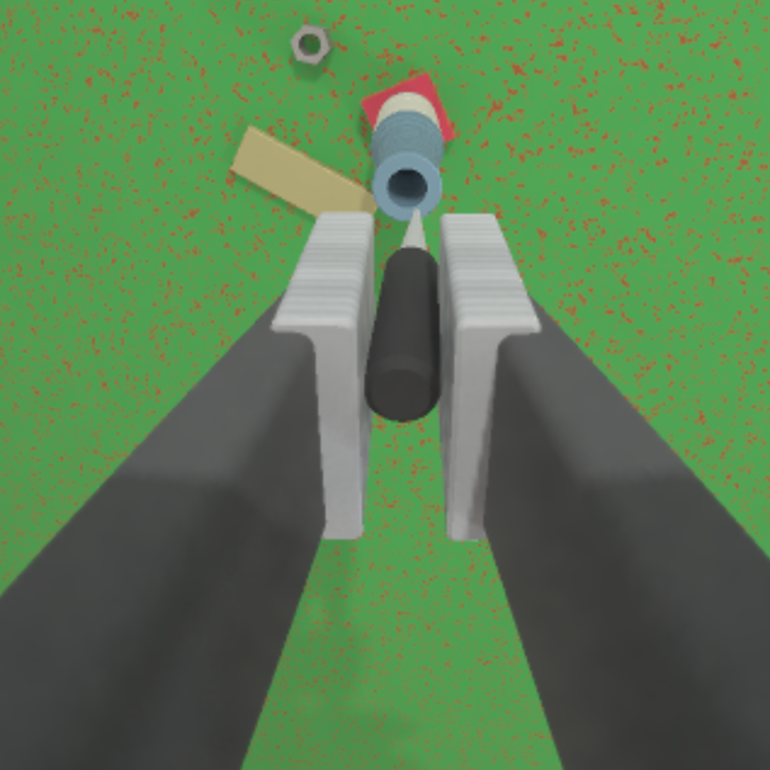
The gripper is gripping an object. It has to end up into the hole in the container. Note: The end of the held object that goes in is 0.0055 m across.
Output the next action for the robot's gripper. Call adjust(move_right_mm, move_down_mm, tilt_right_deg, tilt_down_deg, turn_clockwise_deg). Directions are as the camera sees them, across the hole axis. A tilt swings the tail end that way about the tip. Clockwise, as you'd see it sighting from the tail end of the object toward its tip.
adjust(-1.9, -1.1, 2, 0, 0)
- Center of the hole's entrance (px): (407, 188)
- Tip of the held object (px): (416, 211)
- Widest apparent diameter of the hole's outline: 41 px
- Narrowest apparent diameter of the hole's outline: 39 px
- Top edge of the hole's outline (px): (407, 168)
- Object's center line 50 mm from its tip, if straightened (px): (421, 323)
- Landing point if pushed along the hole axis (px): (415, 193)
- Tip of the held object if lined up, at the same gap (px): (406, 206)
